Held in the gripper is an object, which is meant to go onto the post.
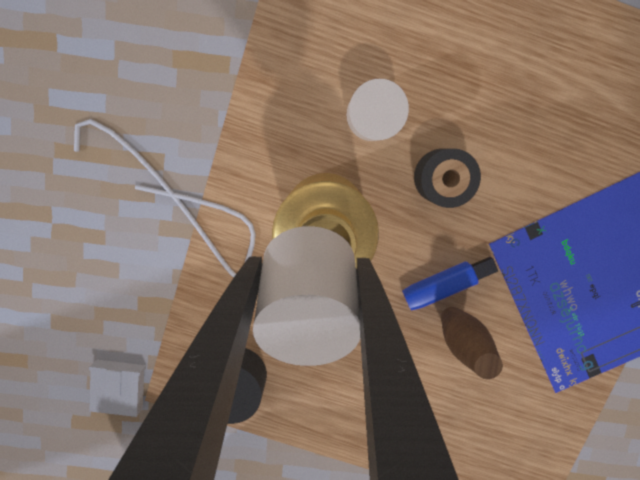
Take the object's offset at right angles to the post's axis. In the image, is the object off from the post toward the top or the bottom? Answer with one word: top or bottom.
top
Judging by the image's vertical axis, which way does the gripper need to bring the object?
Down
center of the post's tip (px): (325, 245)
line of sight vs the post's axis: 12.1 deg
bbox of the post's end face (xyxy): [295, 215, 355, 274]
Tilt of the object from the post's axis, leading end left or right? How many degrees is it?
left, 0.7 deg
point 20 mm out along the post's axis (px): (325, 258)
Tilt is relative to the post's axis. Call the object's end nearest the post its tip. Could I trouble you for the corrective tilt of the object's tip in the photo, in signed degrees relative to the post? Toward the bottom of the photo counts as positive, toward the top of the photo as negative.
+27.1°
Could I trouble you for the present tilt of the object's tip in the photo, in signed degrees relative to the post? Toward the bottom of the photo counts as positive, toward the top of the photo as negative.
-27.1°
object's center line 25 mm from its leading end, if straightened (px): (305, 287)
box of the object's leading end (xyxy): [263, 225, 354, 294]
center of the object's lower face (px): (309, 262)
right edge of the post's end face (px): (355, 245)
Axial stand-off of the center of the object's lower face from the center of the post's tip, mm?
Hard to tell from nearly end-on: about 21 to 38 mm. A side view would settle it.
